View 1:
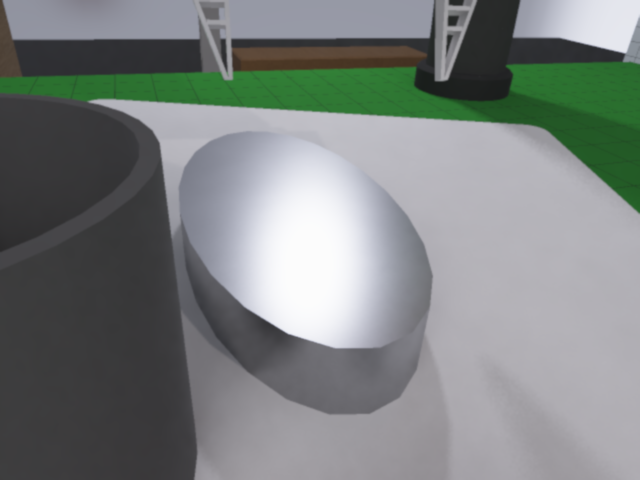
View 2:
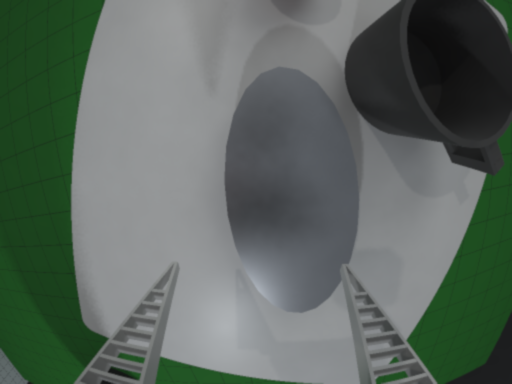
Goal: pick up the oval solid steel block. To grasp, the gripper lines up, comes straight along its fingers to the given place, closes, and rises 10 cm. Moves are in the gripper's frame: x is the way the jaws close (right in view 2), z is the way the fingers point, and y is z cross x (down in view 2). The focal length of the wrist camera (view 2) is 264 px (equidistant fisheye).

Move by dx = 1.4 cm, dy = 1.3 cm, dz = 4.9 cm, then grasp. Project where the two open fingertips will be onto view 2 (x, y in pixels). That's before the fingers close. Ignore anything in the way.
(219, 221) and (340, 222)

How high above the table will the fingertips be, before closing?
1.6 cm

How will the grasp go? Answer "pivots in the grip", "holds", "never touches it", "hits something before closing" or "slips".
hits something before closing
